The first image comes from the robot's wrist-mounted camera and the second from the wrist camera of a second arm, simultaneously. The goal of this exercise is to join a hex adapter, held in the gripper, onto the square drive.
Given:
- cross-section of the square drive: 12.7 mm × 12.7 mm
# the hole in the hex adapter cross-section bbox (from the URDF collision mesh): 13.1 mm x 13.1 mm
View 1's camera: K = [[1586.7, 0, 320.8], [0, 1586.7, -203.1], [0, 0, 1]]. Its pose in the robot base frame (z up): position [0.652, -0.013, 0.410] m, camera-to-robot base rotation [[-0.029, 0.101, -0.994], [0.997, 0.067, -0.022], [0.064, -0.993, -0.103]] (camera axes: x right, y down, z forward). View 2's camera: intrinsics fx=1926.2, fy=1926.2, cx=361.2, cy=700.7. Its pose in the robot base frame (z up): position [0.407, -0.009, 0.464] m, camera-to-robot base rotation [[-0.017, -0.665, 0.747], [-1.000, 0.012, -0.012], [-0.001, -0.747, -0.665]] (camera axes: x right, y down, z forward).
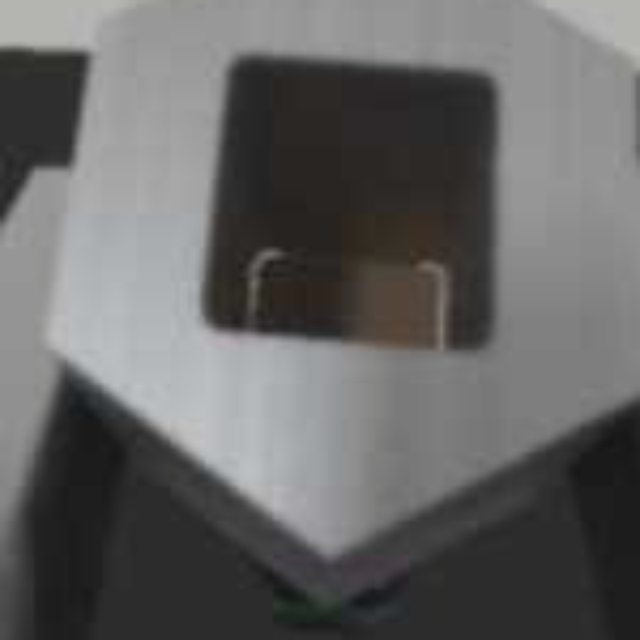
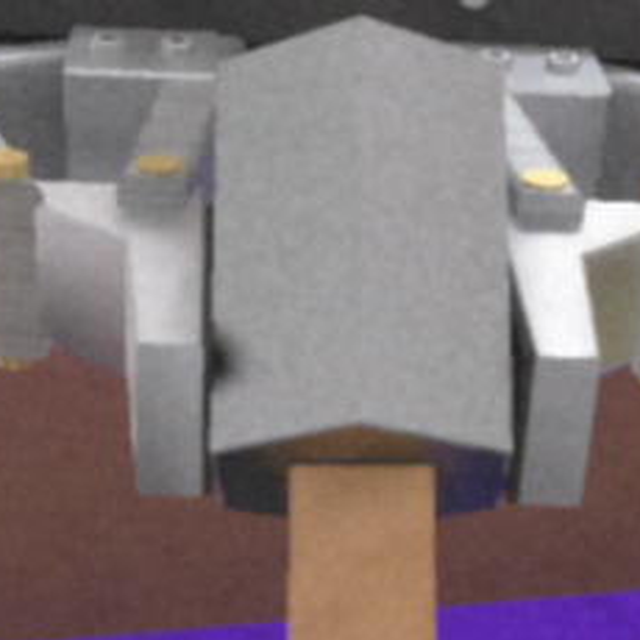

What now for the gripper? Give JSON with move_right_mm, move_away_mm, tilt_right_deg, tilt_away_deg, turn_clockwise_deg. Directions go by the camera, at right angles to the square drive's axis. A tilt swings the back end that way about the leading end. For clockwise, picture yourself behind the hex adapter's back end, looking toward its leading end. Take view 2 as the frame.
{"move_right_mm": 0.1, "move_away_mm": -0.1, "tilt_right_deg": 0, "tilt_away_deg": 0, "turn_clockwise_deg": 0}
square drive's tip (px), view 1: (343, 357)
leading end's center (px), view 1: (344, 356)
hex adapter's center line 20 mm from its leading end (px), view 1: (348, 286)
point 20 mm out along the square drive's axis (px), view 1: (347, 287)
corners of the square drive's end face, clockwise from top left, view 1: (258, 254), (441, 269), (433, 467), (238, 450)
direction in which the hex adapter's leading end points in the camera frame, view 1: [0.00, 0.50, 0.87]
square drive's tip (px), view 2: (361, 489)
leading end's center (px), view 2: (361, 483)
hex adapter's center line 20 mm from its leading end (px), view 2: (361, 278)
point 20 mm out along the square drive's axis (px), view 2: (361, 284)
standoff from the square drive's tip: 0.6 mm
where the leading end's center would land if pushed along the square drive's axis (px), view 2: (361, 489)
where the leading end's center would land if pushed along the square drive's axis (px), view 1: (344, 358)

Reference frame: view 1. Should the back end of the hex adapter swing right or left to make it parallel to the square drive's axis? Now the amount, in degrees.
0°
